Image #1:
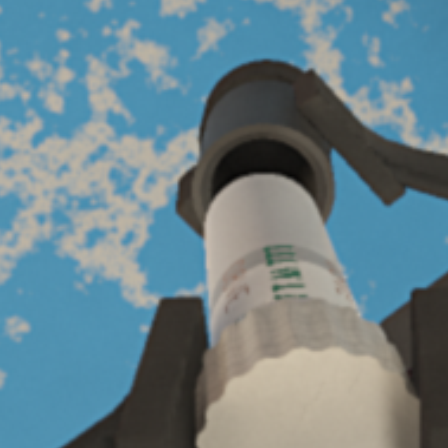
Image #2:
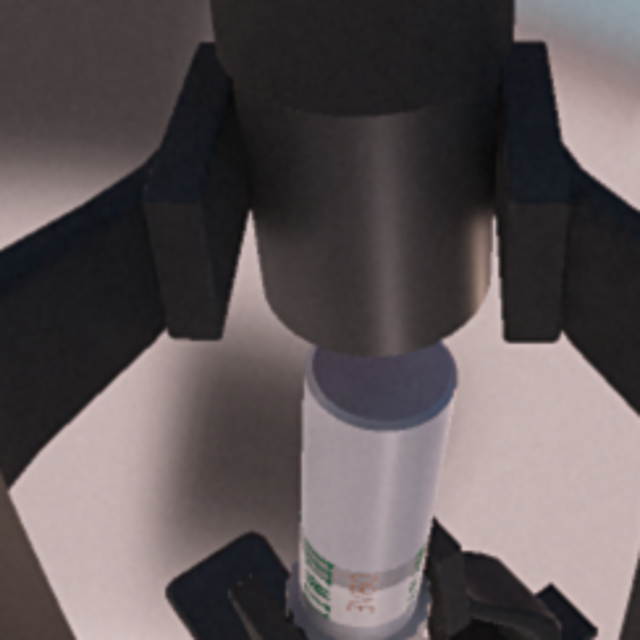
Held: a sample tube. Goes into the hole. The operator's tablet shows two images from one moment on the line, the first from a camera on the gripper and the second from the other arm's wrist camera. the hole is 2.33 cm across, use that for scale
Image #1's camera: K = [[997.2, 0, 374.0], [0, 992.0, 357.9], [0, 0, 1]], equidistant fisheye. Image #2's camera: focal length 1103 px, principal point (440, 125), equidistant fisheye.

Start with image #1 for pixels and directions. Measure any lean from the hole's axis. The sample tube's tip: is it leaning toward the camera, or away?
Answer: away

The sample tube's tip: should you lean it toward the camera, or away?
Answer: toward

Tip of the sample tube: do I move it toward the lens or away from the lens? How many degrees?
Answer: Toward the lens, 4°

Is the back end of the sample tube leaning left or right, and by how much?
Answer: Right, 5°
